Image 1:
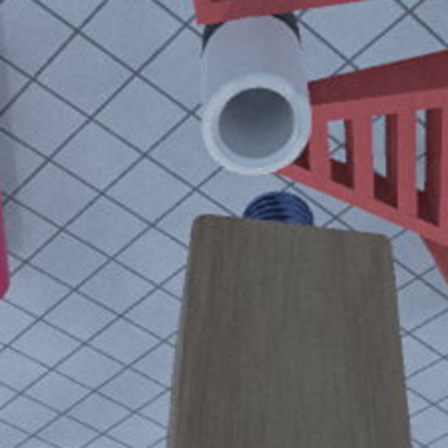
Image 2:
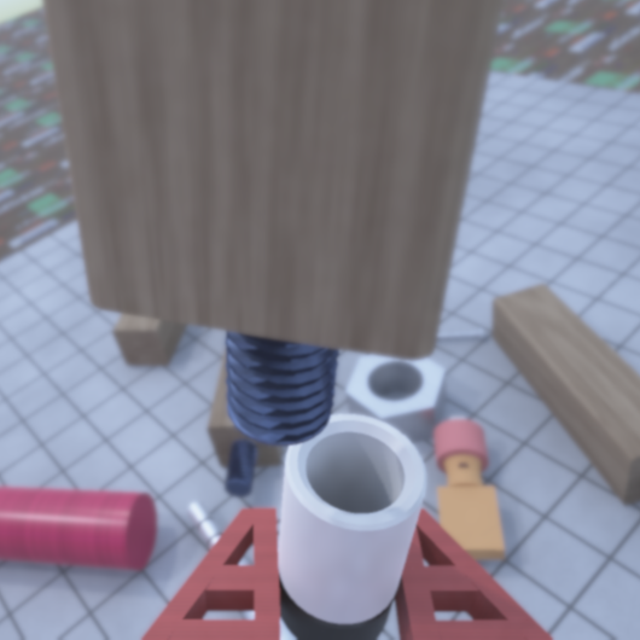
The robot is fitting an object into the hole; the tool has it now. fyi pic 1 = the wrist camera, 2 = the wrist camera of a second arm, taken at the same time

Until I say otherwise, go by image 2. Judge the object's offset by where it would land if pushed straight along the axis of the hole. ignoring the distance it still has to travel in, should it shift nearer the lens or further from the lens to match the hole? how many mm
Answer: further from the lens, 3 mm
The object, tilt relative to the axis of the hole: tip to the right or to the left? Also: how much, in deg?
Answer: right, 1 degree
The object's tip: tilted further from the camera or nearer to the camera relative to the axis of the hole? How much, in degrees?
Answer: nearer, 3 degrees
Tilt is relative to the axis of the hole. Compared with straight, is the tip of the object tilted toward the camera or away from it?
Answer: The tip is tilted 3° toward the camera.
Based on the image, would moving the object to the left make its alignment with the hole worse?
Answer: Yes
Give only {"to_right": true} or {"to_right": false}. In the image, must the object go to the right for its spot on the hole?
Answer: {"to_right": true}
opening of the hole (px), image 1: (256, 127)
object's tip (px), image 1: (277, 221)
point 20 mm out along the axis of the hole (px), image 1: (262, 205)
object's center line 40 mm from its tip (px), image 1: (276, 424)
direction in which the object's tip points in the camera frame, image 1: [0.09, -0.73, 0.68]
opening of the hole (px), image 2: (355, 465)
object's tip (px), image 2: (279, 408)
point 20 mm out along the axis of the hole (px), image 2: (381, 321)
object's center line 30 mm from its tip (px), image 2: (291, 94)
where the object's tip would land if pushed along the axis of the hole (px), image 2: (275, 476)
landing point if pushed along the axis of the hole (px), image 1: (273, 181)
